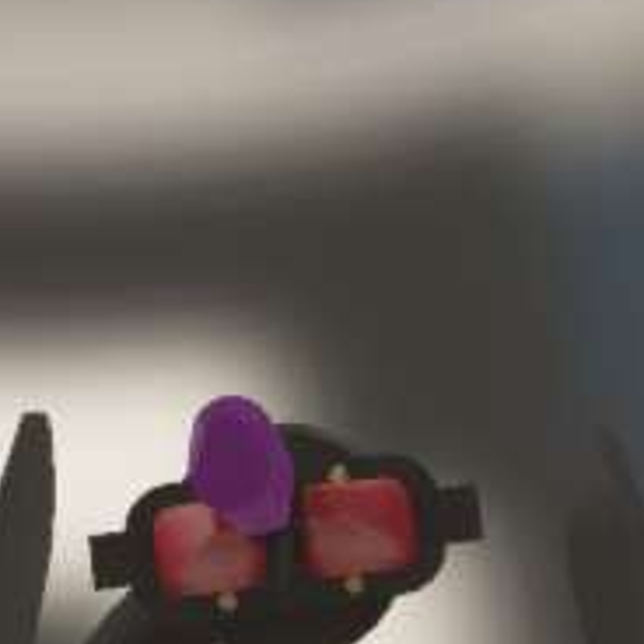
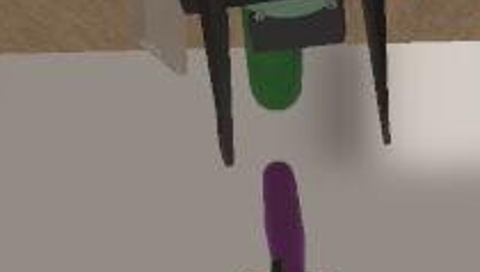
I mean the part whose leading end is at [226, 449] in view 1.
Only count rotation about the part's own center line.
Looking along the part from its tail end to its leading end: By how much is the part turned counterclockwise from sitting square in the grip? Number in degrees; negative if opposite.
+14.7
